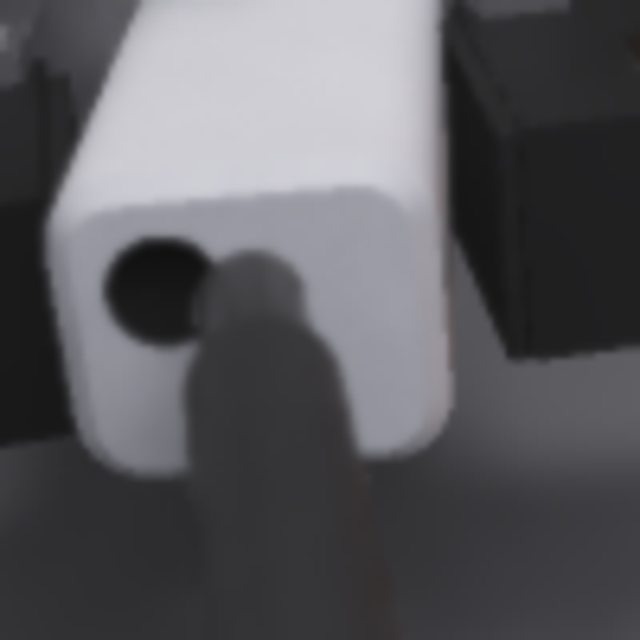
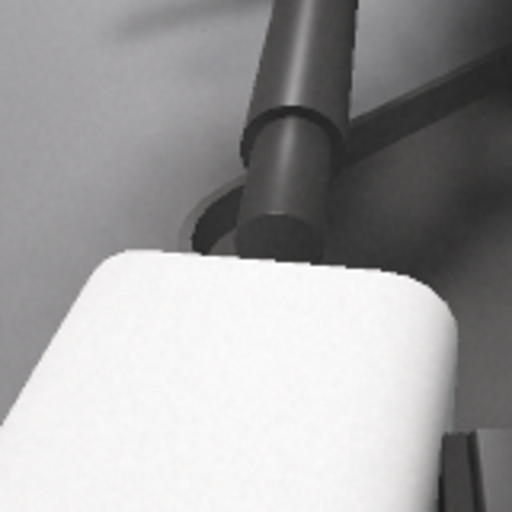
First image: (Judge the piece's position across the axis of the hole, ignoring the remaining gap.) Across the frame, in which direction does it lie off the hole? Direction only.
right
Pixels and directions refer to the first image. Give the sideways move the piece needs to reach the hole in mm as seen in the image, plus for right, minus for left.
-5 mm
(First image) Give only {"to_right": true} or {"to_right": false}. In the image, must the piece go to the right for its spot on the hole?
{"to_right": false}
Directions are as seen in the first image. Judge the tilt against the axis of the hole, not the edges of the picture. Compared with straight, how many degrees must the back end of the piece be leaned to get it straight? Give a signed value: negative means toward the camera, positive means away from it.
+5°
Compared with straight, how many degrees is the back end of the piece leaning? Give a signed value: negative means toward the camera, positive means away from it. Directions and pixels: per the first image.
-5°
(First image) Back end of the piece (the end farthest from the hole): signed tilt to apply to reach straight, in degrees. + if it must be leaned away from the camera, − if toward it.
5°
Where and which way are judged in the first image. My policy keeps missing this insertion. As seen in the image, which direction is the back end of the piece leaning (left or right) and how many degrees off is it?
Right, 6 degrees
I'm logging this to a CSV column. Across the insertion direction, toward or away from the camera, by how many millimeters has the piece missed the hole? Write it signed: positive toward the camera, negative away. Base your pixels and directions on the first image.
4
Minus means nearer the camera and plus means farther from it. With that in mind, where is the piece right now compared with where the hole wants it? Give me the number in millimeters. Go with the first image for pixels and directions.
-4 mm
